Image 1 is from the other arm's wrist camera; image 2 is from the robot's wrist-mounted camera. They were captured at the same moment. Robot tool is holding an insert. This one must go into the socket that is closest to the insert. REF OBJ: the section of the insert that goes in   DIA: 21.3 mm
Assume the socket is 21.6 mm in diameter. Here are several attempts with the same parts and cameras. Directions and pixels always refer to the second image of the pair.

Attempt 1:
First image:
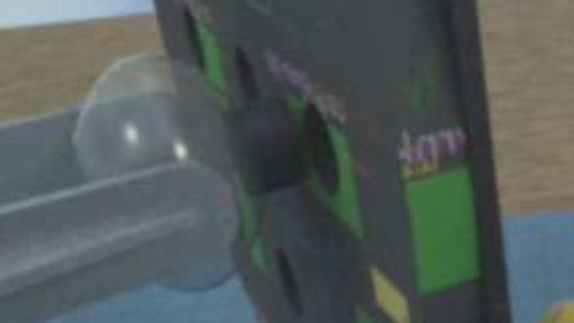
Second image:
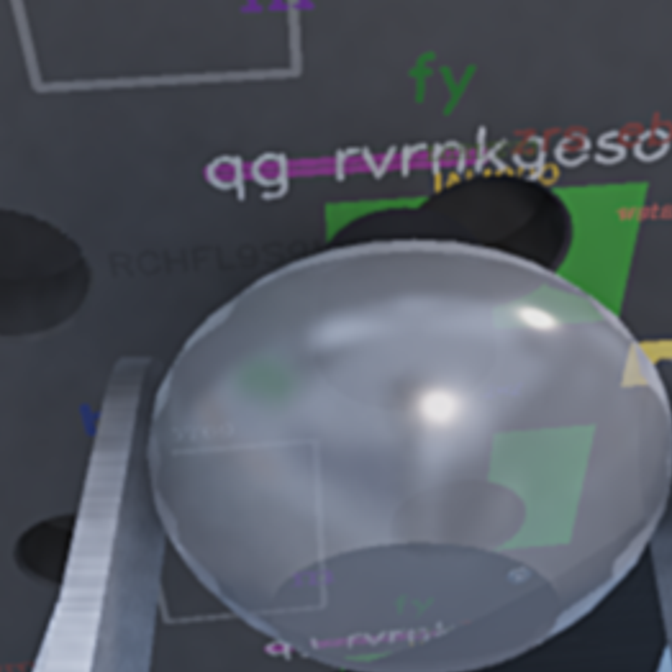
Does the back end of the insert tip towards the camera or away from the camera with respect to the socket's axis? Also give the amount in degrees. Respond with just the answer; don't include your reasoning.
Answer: Away, 3°
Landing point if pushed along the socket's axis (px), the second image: (399, 250)
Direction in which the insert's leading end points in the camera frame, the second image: [0.00, -0.74, 0.67]
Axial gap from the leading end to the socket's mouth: 0.0029 m

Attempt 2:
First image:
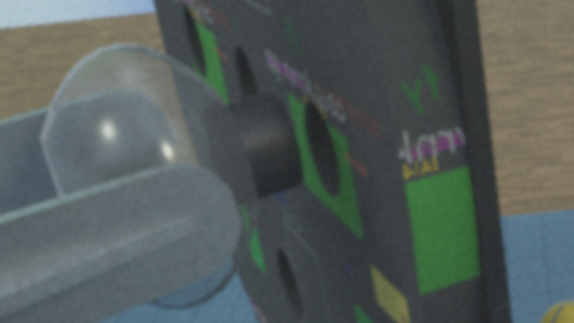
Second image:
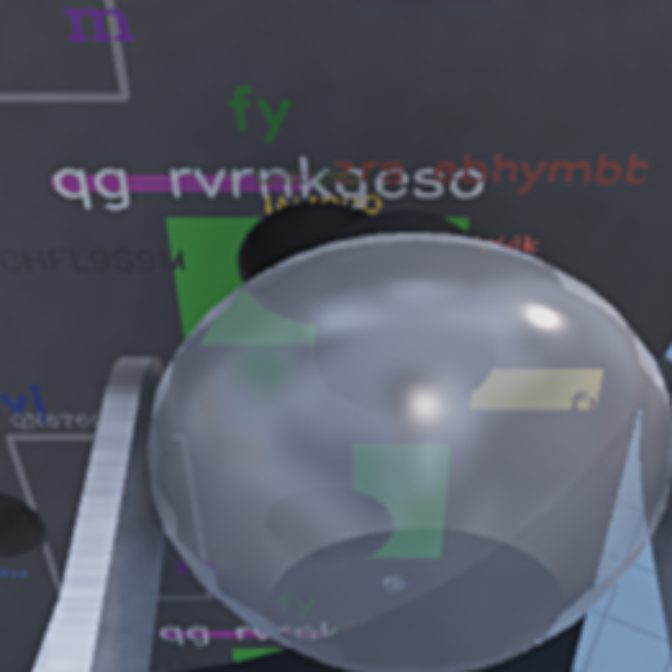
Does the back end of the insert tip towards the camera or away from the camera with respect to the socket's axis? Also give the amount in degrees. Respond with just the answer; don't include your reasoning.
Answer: Away, 2°
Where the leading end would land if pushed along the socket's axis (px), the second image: (400, 218)
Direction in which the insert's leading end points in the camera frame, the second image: [0.00, -0.71, 0.71]
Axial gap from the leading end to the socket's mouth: 0.0105 m

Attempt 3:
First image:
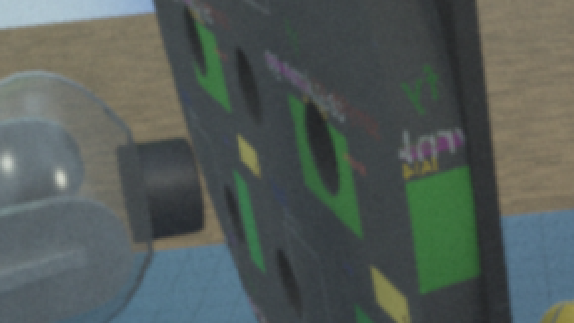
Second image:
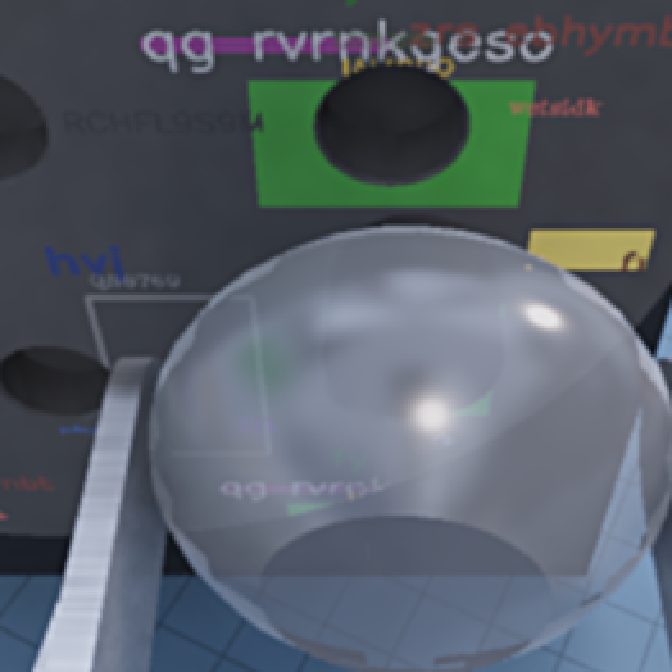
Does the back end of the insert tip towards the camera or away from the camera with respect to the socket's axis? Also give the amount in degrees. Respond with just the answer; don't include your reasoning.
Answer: Towards, 5°
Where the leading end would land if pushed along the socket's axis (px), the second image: (408, 124)
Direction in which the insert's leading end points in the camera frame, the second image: [0.06, -0.68, 0.73]
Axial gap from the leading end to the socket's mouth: 0.0302 m

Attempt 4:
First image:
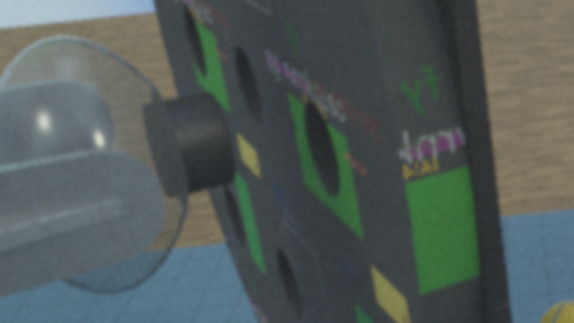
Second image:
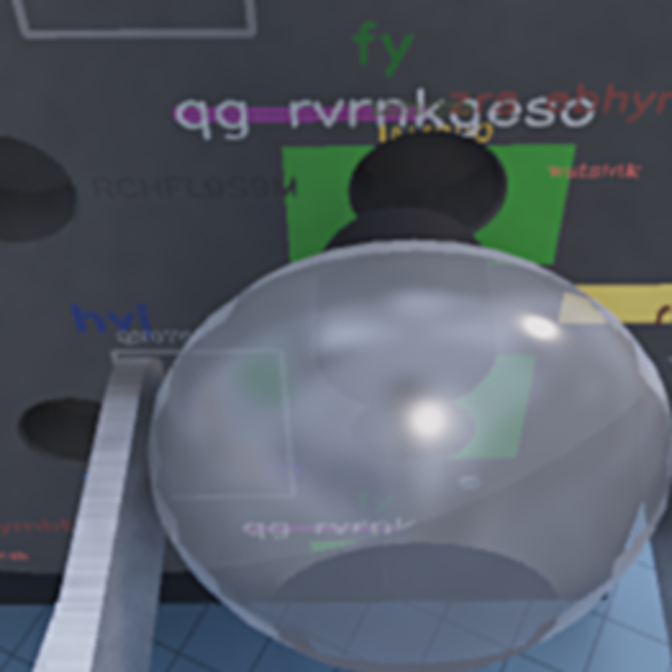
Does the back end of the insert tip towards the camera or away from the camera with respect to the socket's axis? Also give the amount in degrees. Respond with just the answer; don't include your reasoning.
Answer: Towards, 1°
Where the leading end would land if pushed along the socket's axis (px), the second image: (397, 154)
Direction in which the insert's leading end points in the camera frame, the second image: [0.00, -0.74, 0.67]
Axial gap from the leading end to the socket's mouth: 0.0209 m

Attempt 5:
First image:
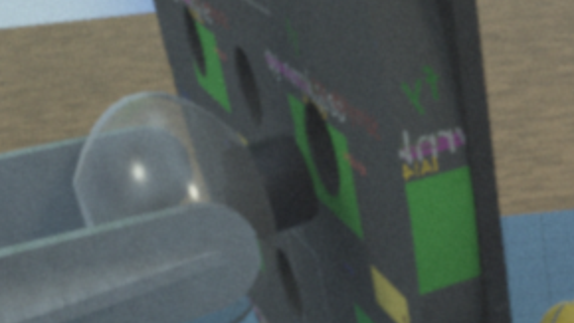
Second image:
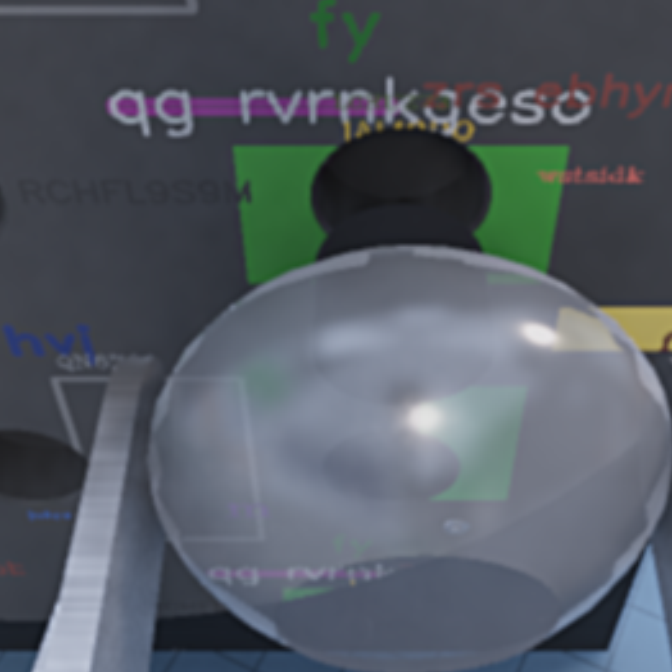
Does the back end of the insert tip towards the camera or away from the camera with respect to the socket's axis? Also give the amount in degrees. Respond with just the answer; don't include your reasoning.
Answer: Away, 3°
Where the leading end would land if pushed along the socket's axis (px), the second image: (398, 227)
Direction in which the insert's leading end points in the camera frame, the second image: [-0.02, -0.77, 0.64]
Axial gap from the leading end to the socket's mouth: 0.0060 m

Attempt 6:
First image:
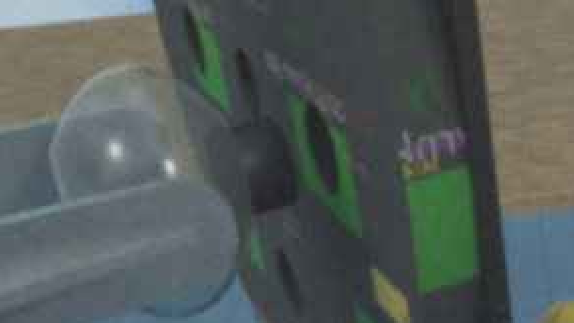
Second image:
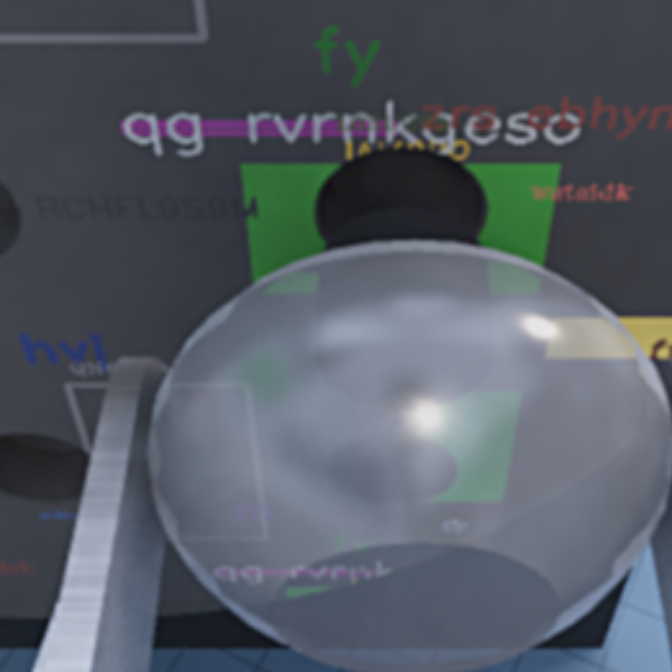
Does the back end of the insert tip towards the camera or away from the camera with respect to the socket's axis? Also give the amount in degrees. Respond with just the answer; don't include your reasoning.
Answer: 0°
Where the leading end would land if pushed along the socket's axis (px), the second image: (400, 213)
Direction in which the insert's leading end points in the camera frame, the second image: [0.00, -0.74, 0.67]
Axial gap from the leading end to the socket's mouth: 0.0095 m
